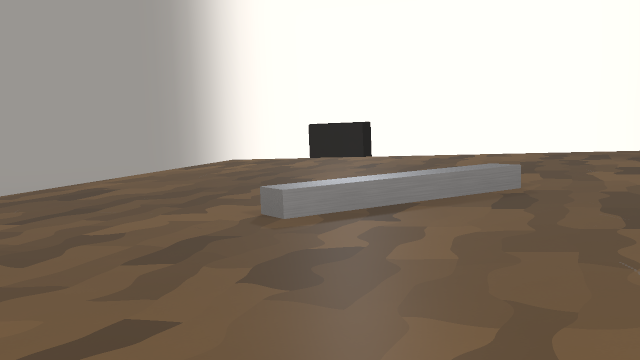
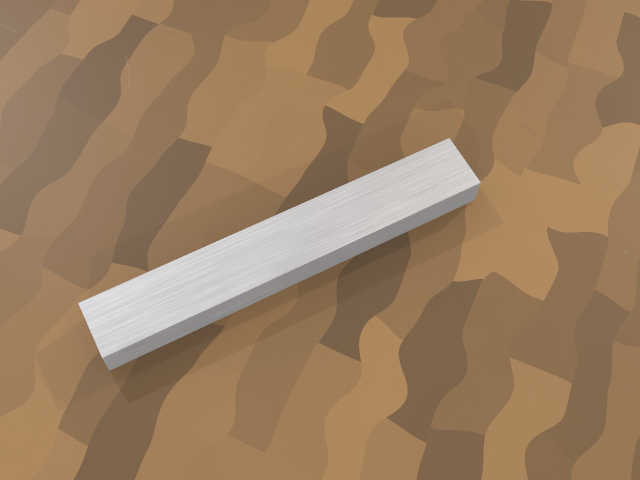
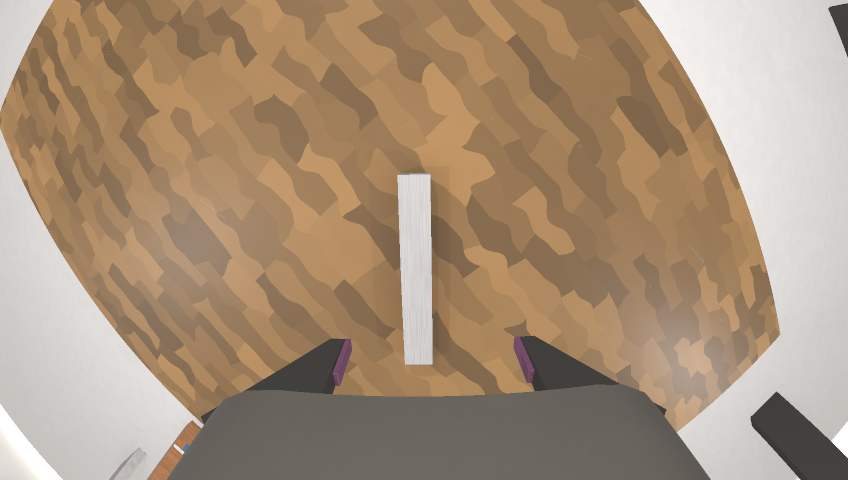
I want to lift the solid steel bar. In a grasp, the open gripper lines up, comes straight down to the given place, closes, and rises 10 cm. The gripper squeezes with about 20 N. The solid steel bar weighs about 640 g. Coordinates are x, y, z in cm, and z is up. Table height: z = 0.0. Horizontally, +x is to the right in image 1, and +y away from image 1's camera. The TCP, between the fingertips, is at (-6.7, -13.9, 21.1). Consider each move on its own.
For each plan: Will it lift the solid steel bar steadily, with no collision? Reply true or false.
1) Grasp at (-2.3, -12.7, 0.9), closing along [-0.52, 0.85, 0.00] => true
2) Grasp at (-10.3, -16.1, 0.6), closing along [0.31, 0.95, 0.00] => false
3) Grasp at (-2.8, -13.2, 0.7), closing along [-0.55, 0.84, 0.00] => true
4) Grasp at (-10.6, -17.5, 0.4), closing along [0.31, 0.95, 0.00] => false
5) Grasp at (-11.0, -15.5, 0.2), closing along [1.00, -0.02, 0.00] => false
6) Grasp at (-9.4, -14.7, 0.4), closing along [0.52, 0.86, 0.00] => false
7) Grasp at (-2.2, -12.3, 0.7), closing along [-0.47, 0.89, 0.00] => true
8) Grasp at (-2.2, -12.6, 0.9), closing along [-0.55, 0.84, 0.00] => true
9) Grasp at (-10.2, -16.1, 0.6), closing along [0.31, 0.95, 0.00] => false
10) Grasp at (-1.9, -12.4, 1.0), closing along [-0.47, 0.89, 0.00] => true
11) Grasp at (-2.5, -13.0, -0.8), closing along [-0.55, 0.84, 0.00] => false
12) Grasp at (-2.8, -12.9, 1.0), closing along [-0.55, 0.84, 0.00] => true
